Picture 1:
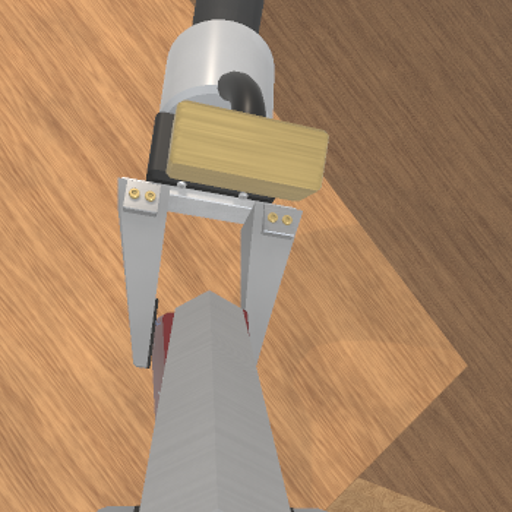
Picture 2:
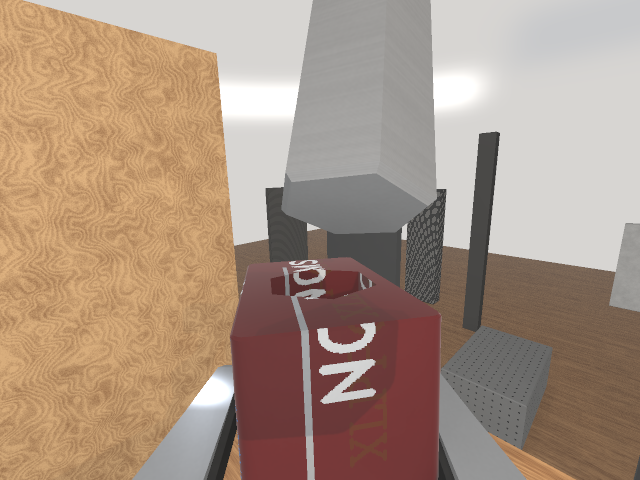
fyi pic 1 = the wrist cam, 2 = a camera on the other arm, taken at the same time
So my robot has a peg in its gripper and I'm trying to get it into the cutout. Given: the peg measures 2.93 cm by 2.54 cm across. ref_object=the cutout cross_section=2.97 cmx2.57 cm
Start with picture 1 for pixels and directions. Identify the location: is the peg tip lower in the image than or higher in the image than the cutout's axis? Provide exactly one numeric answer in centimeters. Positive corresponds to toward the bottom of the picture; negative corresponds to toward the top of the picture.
-2.22
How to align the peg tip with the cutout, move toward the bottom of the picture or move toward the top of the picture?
down
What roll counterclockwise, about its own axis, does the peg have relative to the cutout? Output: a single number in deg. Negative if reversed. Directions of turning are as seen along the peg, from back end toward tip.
-2
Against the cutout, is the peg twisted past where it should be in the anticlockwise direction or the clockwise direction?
clockwise
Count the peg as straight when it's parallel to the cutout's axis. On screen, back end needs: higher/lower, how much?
Higher, 25°
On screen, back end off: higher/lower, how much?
Lower, 25°
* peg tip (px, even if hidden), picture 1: (208, 325)
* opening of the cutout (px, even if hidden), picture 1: (207, 379)
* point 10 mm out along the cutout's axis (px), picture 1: (212, 381)
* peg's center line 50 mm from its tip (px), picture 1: (210, 395)
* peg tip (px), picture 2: (351, 210)
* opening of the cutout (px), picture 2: (320, 281)
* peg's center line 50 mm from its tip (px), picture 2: (365, 20)
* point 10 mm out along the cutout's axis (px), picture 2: (319, 244)
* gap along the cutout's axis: 1.91 cm
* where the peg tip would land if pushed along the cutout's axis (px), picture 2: (353, 310)
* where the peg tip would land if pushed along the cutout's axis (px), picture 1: (199, 326)
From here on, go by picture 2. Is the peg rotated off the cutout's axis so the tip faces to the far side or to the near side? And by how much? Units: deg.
near side, 27°
